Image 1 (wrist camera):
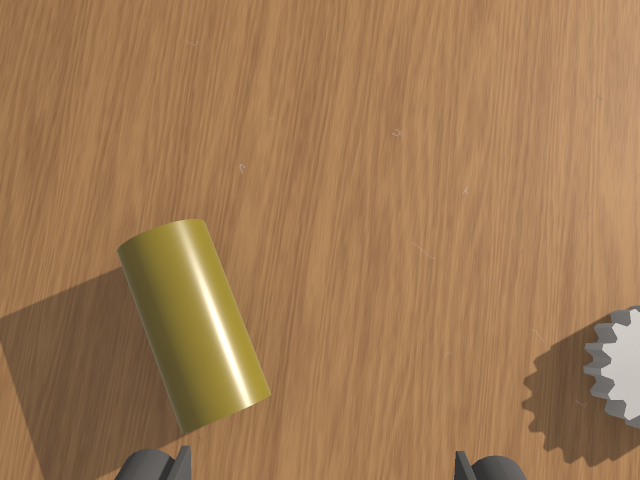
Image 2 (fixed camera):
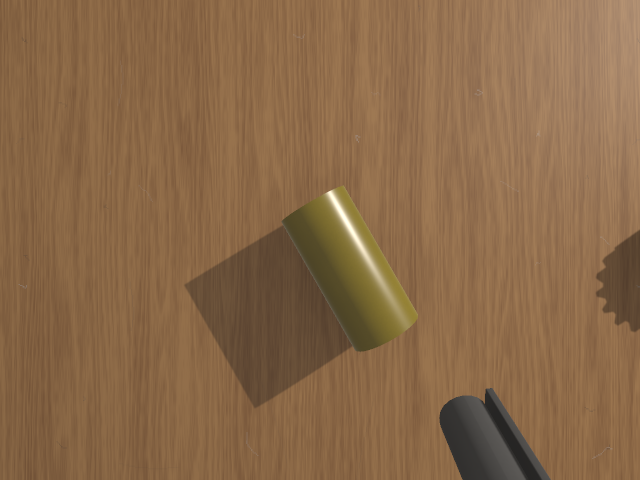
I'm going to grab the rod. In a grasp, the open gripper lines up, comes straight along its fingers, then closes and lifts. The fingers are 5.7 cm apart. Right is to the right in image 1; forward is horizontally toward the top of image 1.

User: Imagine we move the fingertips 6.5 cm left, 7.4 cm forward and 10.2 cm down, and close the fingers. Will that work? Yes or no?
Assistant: No
